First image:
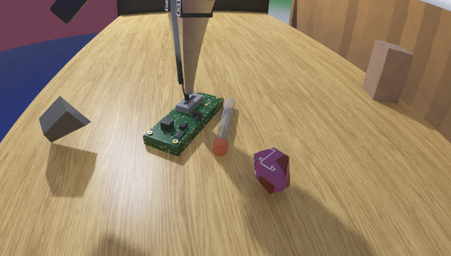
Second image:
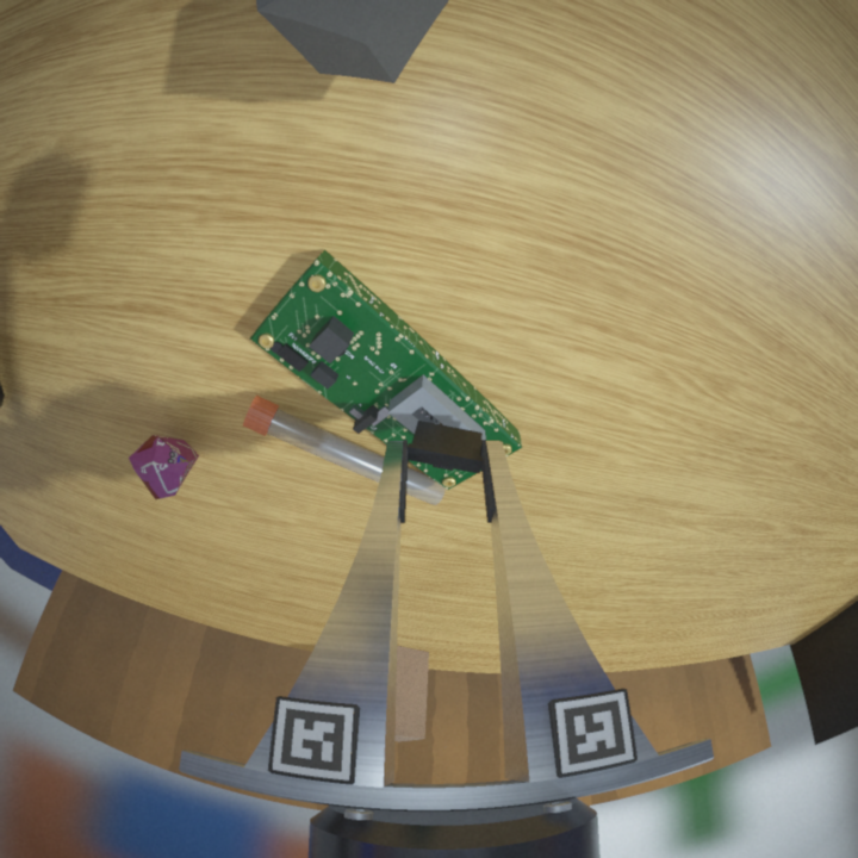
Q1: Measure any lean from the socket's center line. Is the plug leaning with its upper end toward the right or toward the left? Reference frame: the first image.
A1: Its upper end is leaning toward the left.
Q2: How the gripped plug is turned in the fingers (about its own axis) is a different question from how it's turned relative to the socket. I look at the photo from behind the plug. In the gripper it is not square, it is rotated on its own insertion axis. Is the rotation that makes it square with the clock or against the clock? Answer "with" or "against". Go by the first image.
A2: against
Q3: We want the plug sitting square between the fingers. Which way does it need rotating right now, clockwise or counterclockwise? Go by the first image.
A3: It needs rotating counterclockwise, by 7.8°.
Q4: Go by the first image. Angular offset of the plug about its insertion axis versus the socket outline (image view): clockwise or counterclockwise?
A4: counterclockwise
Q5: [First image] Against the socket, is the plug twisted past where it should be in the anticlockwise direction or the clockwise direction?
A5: anticlockwise
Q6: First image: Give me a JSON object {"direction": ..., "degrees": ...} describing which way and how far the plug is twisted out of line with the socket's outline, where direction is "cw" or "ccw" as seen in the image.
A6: {"direction": "ccw", "degrees": 39.5}
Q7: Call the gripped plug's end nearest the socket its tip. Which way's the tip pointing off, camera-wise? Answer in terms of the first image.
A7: Away from the camera.
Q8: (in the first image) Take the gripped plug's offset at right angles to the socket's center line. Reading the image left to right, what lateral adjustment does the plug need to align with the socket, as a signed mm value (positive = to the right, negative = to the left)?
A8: +5 mm
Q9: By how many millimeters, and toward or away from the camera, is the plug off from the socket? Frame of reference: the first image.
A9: 3 mm away from the camera.
